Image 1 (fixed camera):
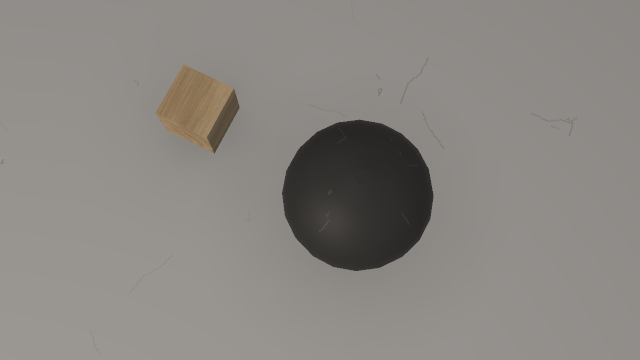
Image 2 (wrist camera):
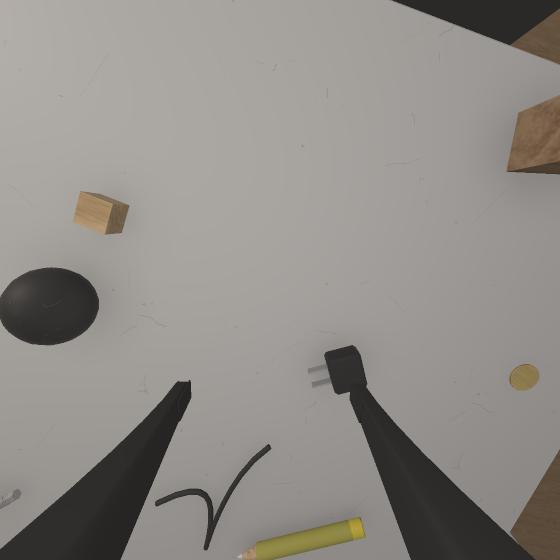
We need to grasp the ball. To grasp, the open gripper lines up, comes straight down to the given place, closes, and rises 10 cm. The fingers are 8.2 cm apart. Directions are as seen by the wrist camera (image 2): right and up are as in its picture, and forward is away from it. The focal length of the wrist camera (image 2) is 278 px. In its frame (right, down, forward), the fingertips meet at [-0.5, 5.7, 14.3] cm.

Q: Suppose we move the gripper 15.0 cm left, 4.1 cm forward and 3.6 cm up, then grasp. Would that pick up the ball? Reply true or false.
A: true
